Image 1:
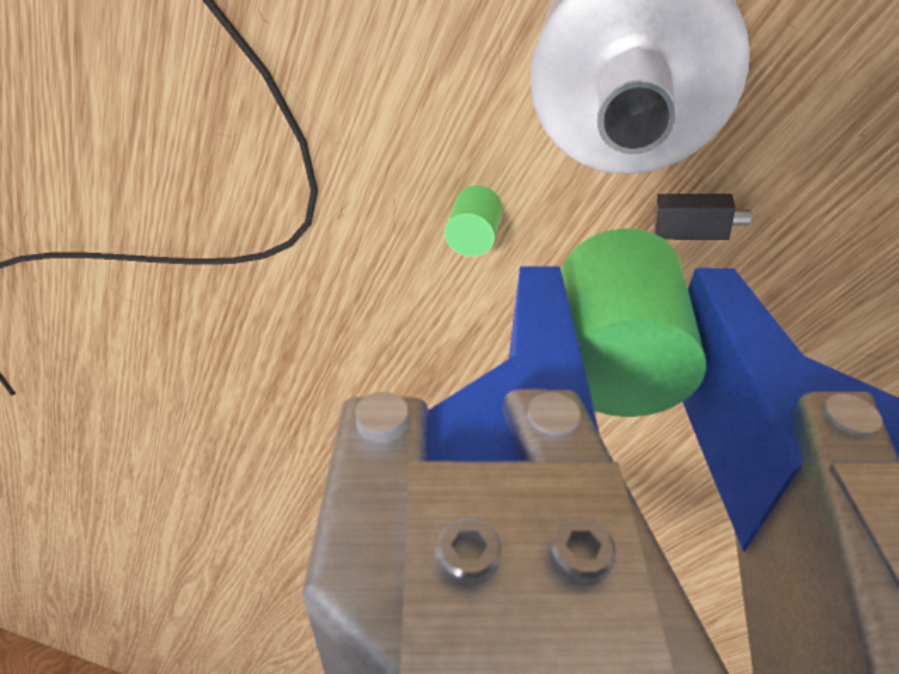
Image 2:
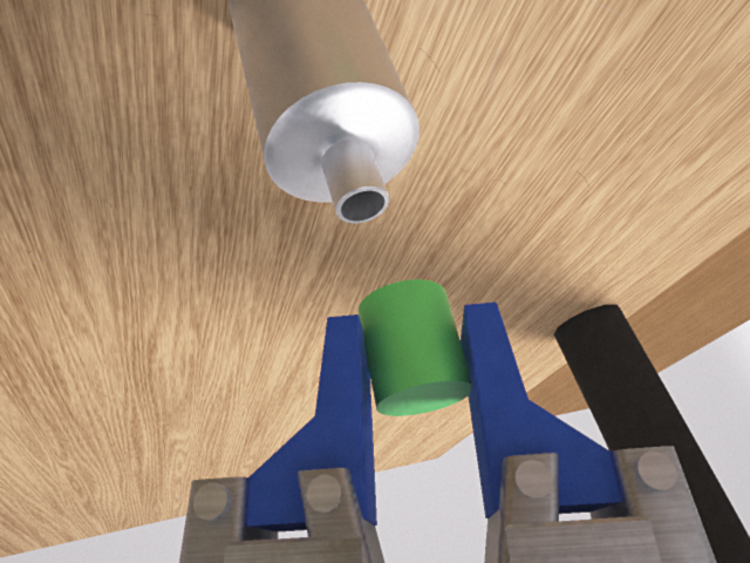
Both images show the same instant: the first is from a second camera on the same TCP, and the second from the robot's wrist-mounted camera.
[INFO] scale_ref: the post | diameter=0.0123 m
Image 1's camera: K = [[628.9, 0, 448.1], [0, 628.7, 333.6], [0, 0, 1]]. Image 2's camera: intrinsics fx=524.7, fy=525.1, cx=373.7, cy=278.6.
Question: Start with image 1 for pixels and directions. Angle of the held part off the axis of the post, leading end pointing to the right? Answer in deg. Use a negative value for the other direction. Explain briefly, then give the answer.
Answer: Leading end at [619, 277]
10 mm back along its center line: [626, 325]
If it were straight, that would be at [619, 324]
The difference has a component of 7.0 px to the right
At about 8.34 px/mm, that's 7.0 / 8.34 = 0.8 mm
Its back end leans asin(0.8 / 10) = 5° that way, so its leading end points to the left
Answer: -5

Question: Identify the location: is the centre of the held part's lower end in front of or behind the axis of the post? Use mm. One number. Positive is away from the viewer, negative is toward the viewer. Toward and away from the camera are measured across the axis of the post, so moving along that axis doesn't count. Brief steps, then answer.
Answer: Image 1: leading end at [619, 277], post at [636, 119]
Image 2: leading end at [401, 302], post at [362, 206]
Let g be the gap along the axis, d the offset away from image 1's camera, and s the offset to the right in image 1
s ≈ -2.3 mm
In image 1 it looks 20.2 mm out along the axis: 0.39 g + 0.92 d + 0.02 s = 20.2
In image 2 it looks 18.2 mm out along the axis: 0.8 g - 0.6 d + 0.08 s = 18.2
Solving: g = 30.0 mm, d = 9.3 mm
Answer: 9.3
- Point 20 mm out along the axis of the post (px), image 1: [637, 178]
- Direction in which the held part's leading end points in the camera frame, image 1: [0.12, -0.67, 0.73]
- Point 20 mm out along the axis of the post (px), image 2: [388, 281]
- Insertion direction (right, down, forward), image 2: [-0.27, -0.83, 0.49]
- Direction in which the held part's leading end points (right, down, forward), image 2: [-0.18, -0.85, 0.50]
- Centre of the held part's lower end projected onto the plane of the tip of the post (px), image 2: [358, 178]
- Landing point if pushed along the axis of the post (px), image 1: [621, 172]

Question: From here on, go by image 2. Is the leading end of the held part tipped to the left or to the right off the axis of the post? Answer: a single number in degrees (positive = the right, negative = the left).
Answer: 5

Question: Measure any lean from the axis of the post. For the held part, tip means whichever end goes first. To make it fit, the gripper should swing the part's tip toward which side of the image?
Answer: Left
